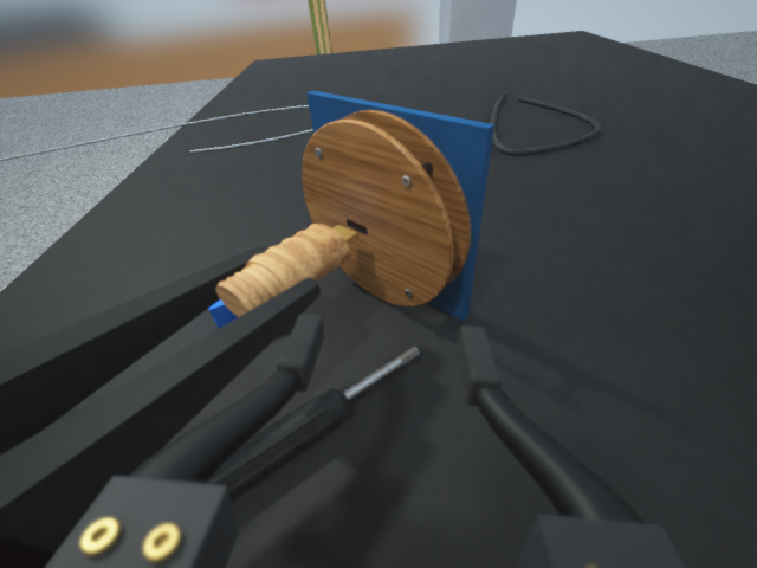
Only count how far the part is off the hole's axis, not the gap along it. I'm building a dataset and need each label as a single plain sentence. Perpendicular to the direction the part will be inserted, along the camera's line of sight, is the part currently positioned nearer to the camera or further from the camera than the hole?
It is positioned nearer to the camera.
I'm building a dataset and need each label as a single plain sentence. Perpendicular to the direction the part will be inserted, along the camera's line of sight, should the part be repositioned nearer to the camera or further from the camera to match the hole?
It should be repositioned further from the camera.
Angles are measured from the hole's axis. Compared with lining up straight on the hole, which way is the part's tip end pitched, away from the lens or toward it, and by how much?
Away from the lens, 6°
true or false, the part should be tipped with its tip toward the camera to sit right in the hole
true
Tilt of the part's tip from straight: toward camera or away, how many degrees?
Away, 6°
